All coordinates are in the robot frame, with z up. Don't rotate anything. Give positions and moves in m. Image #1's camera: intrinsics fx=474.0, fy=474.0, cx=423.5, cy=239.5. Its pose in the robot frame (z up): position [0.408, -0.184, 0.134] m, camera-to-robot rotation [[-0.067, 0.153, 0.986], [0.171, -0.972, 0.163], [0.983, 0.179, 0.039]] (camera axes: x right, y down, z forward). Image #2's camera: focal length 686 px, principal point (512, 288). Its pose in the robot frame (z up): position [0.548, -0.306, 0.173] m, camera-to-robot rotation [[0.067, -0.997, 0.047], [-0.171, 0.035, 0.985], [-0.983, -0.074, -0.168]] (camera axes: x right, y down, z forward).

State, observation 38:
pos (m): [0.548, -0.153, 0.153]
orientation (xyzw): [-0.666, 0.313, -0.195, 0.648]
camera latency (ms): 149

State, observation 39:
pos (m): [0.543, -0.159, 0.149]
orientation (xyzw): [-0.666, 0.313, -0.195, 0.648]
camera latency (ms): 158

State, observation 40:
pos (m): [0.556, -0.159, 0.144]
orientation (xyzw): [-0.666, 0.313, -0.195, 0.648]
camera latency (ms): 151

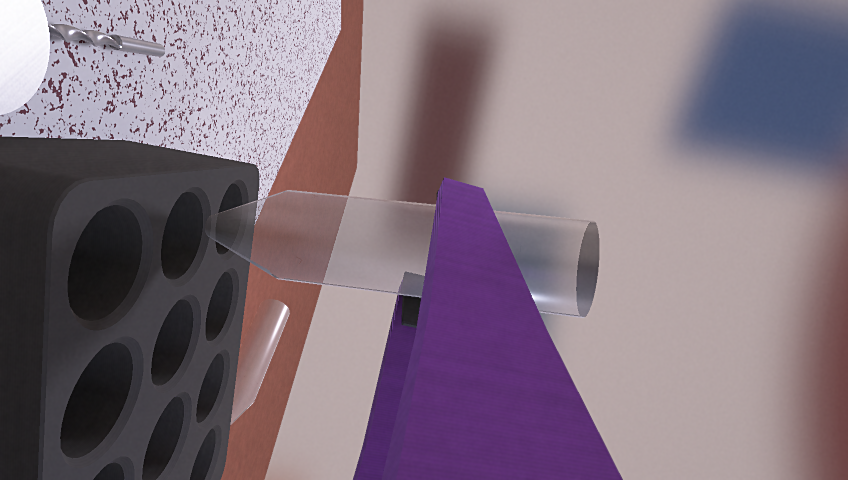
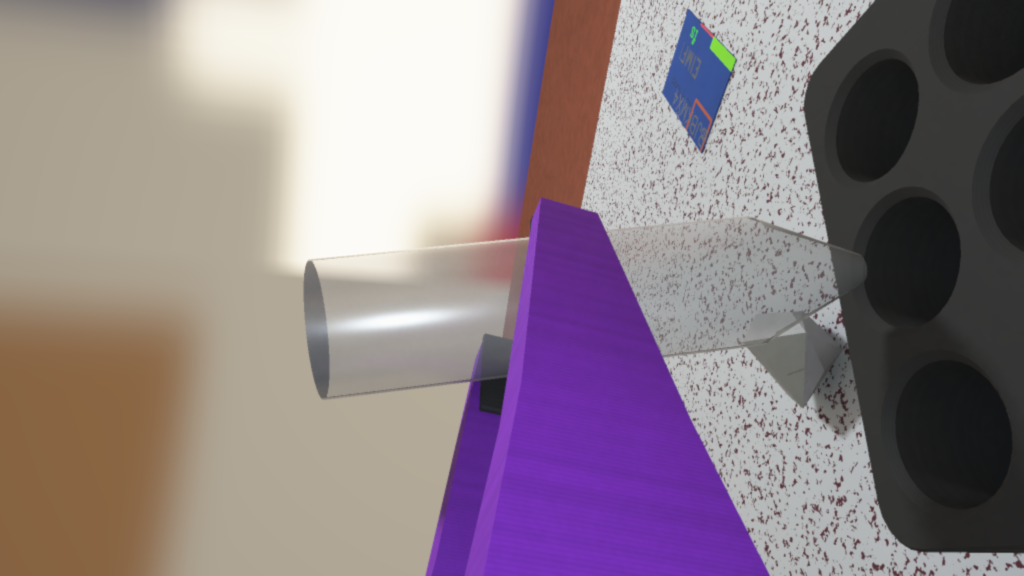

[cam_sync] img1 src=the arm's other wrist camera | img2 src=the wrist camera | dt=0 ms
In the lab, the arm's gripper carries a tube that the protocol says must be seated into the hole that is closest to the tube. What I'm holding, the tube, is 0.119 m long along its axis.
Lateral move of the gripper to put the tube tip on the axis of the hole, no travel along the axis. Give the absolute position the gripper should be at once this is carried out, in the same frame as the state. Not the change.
[0.558, -0.164, 0.144]
